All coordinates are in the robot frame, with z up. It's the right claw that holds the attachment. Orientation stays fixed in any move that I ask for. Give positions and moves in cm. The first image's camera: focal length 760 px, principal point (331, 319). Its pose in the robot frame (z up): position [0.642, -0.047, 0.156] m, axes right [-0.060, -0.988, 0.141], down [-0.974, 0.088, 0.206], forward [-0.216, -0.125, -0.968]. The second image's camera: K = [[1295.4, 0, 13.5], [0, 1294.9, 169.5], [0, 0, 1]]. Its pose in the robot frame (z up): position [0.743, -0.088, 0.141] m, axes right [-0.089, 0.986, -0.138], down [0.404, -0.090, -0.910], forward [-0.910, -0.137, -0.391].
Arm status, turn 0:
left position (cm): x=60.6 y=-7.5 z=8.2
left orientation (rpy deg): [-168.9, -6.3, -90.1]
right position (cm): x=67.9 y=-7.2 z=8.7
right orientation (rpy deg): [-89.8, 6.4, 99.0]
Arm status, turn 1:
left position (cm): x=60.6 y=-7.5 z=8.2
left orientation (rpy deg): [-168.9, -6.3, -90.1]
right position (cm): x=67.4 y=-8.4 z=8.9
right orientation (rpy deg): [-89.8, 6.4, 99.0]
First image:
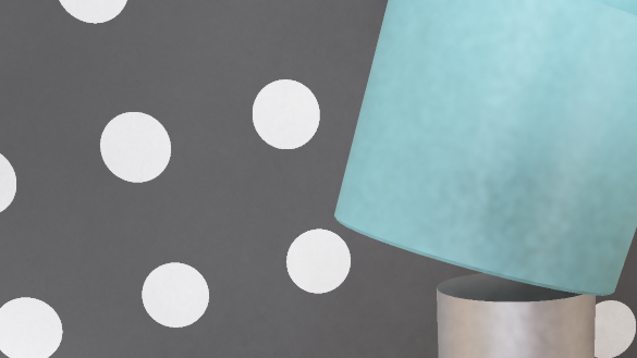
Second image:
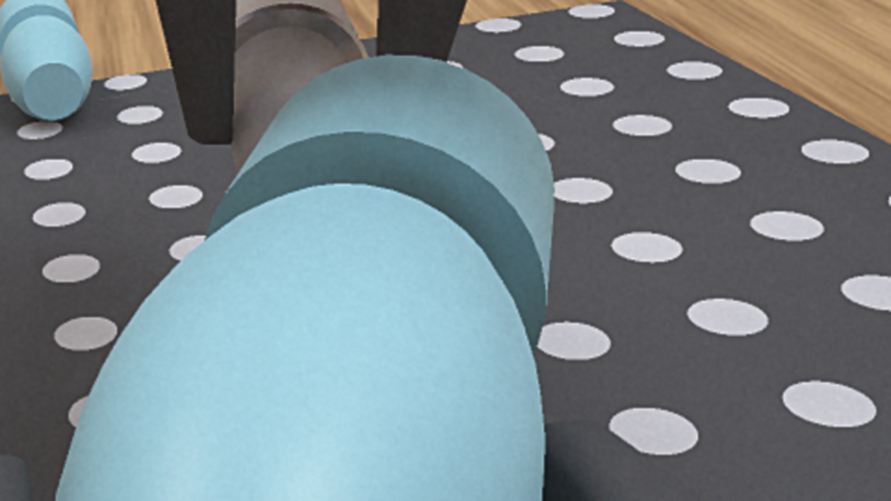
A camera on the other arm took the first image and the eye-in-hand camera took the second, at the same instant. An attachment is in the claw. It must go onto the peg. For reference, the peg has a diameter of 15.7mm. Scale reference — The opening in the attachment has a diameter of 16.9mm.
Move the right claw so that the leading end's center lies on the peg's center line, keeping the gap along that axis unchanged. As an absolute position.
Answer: x=67.4 y=-9.0 z=8.4
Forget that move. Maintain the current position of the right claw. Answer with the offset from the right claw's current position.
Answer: x=0.0 y=0.0 z=0.0
